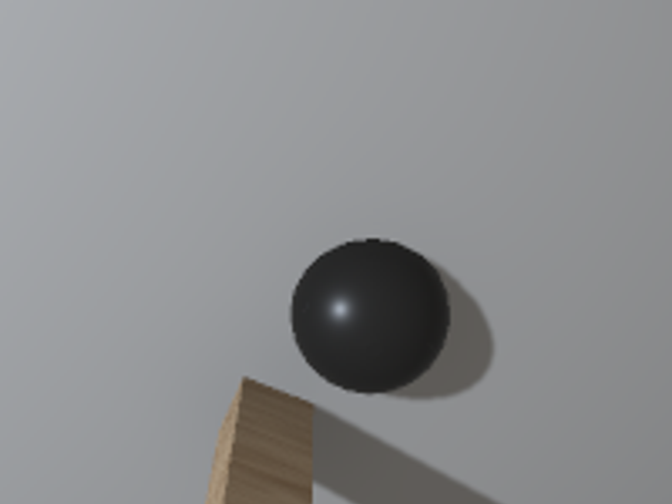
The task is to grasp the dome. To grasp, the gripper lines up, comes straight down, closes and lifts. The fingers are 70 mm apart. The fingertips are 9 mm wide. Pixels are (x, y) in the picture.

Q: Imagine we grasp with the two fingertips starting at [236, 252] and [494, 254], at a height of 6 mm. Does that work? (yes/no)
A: no
